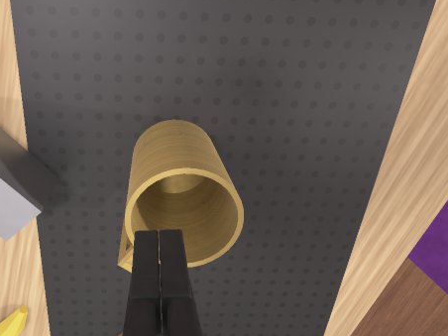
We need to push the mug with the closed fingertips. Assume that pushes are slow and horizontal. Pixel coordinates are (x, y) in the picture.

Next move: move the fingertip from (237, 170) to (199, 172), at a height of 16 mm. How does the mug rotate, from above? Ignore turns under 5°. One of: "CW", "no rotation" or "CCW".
no rotation

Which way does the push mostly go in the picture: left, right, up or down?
left
